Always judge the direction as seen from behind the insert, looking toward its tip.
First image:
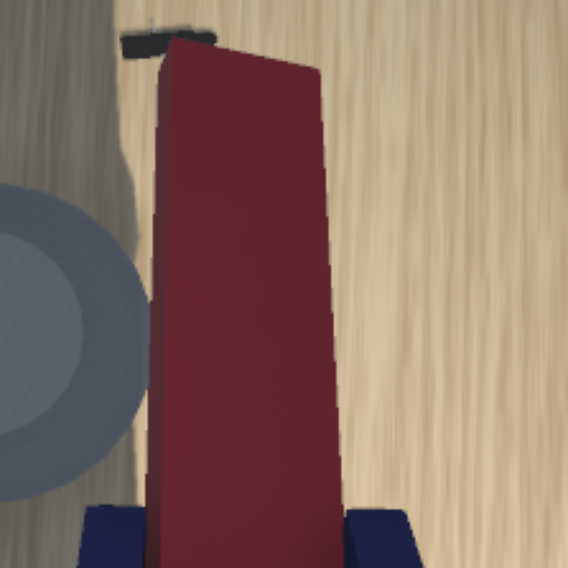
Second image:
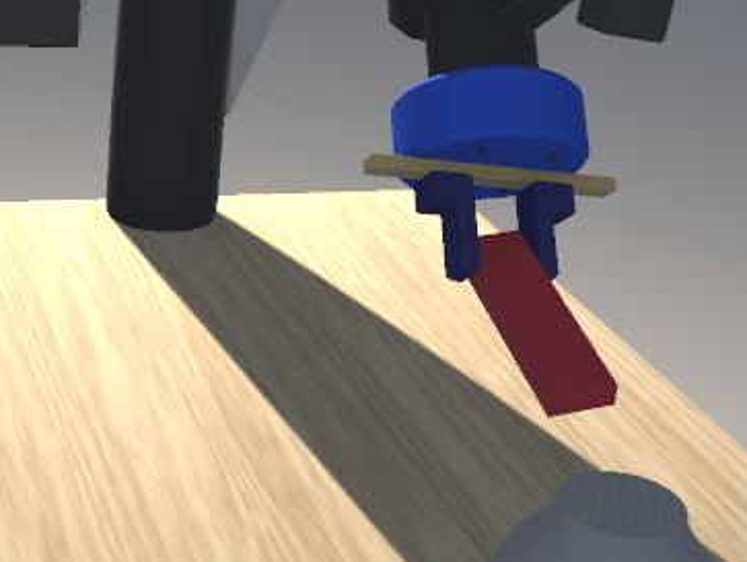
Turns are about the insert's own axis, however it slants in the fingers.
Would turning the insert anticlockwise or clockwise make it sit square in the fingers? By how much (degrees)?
Anticlockwise, 15 deg
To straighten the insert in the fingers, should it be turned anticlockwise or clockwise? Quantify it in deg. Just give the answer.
Anticlockwise, 15 deg
